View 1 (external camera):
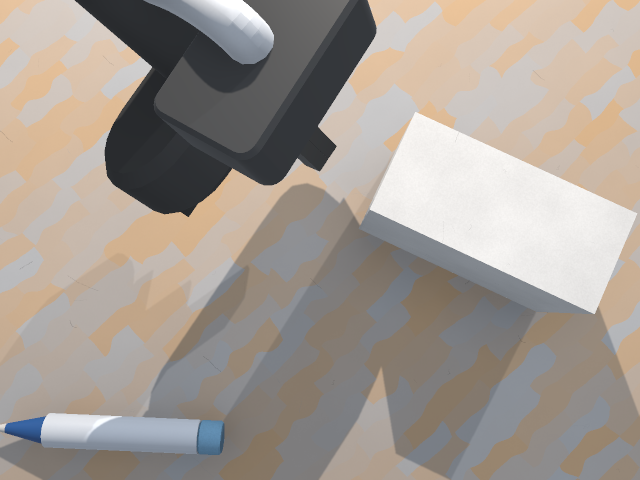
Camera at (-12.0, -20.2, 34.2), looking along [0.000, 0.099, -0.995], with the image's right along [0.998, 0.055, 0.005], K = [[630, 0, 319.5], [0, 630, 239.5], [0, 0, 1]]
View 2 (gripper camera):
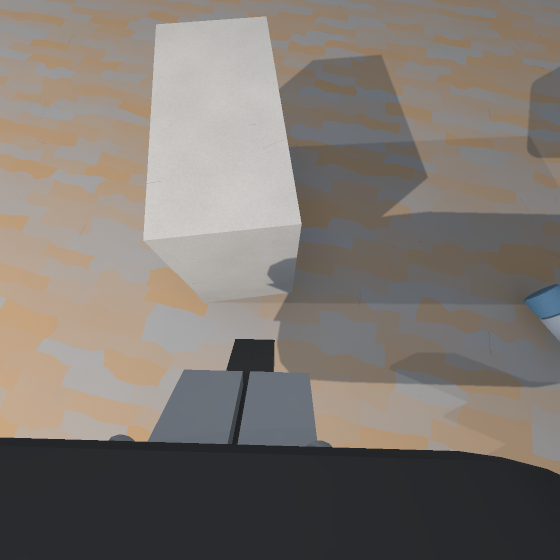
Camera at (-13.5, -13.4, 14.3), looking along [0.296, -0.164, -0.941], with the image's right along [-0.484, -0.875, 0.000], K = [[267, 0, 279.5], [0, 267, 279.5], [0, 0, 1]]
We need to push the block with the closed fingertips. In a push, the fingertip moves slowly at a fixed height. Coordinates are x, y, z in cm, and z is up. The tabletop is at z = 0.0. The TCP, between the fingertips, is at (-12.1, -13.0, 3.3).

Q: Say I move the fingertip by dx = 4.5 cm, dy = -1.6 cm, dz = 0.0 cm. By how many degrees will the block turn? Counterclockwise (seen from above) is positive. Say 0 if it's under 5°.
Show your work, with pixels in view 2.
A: The push goes from (255, 349) to (241, 244).
In view 2, it goes mostly up.
The center of mass is at (232, 175). Projected to the push's height, it's at (233, 179).
The push's line passes through the center of mass.
Pushing up, through the center of mass, slides it with almost no turn.
Answer: 0

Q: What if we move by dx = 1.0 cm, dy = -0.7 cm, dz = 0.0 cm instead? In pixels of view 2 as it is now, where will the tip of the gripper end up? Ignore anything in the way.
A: (258, 318)
